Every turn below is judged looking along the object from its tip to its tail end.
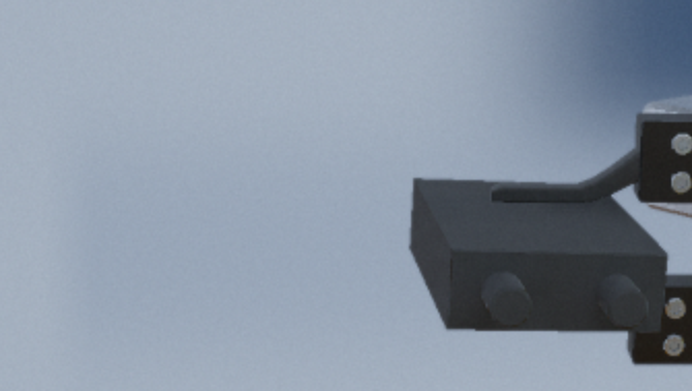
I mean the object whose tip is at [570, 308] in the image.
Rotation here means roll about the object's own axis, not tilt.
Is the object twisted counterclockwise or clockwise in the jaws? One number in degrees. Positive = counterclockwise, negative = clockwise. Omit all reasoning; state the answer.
-3

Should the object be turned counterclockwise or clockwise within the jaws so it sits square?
Counterclockwise

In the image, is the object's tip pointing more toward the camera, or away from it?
Toward
